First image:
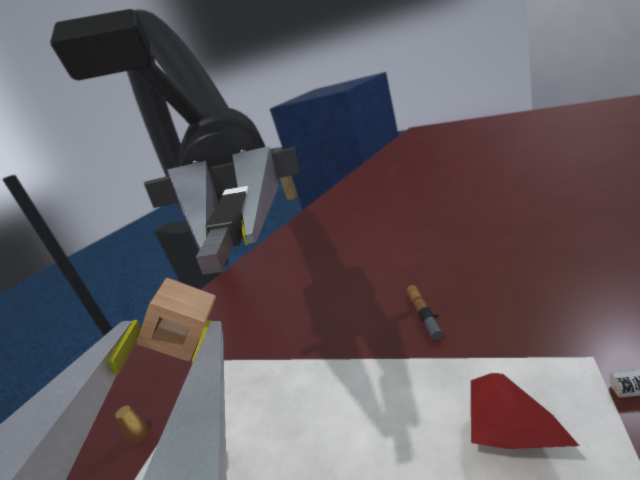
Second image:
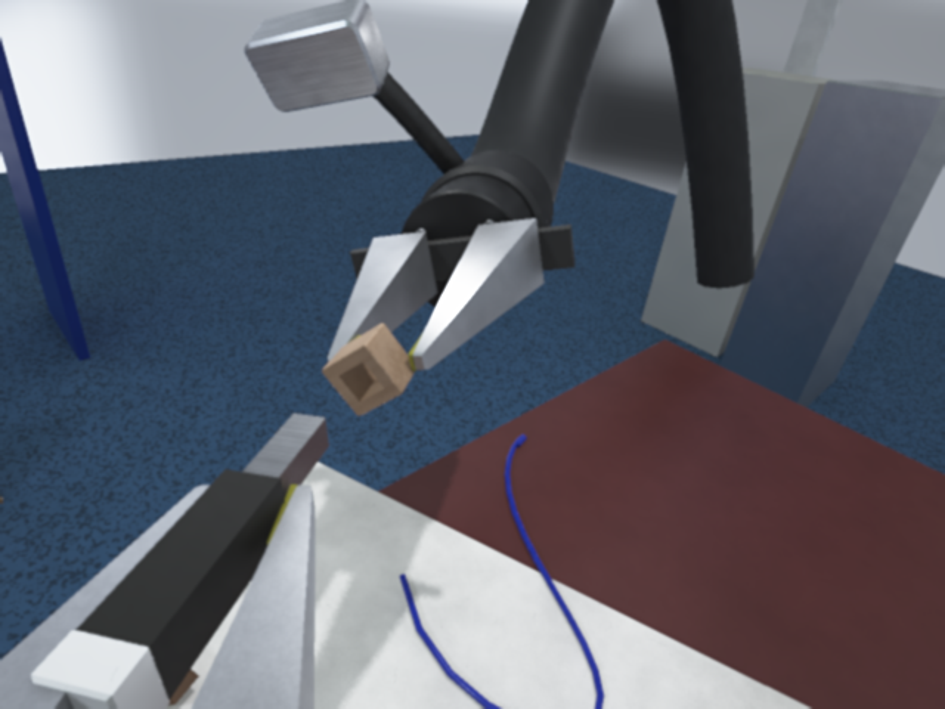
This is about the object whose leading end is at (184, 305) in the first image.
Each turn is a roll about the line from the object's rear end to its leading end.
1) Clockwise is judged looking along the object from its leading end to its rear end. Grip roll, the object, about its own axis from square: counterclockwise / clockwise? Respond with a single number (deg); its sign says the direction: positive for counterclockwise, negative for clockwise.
25
